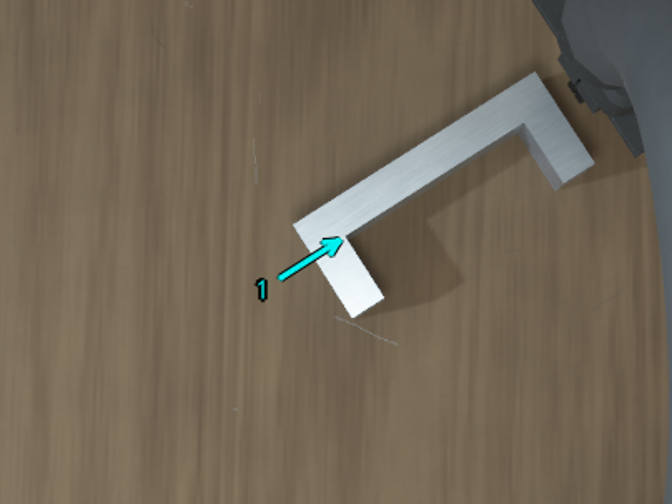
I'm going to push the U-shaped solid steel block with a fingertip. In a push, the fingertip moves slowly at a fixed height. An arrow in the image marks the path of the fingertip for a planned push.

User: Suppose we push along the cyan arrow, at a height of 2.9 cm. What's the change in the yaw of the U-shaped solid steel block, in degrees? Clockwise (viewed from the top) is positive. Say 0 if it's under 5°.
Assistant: 0
